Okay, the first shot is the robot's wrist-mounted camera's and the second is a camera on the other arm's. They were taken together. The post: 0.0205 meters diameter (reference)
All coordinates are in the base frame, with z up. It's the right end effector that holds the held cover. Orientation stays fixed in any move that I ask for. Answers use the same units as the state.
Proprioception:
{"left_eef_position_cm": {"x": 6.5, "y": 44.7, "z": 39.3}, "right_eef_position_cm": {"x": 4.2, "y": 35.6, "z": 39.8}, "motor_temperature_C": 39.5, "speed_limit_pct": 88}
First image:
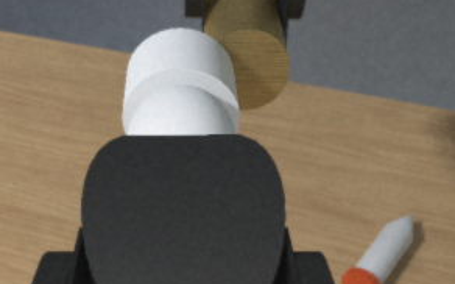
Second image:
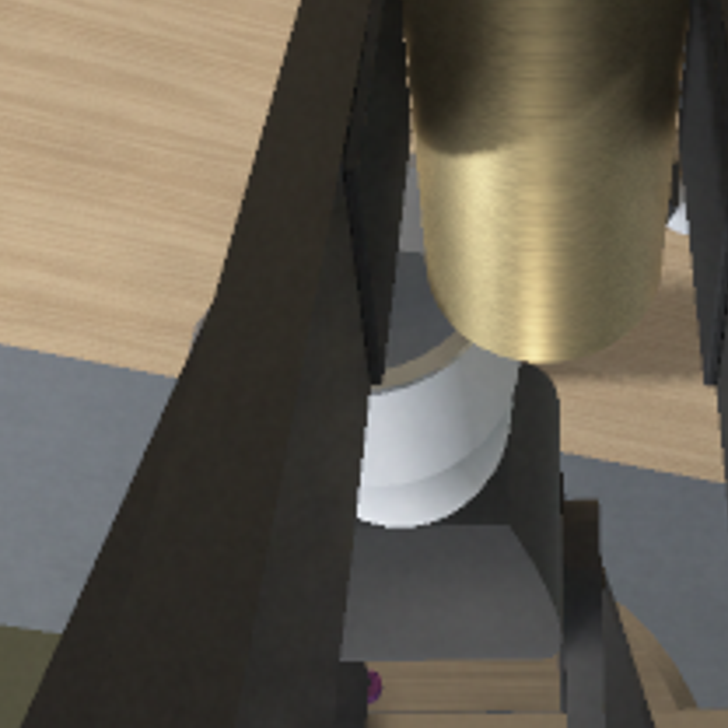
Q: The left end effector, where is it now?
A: {"x": 6.5, "y": 44.7, "z": 39.3}
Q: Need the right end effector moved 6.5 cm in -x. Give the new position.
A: {"x": -2.3, "y": 35.6, "z": 39.8}
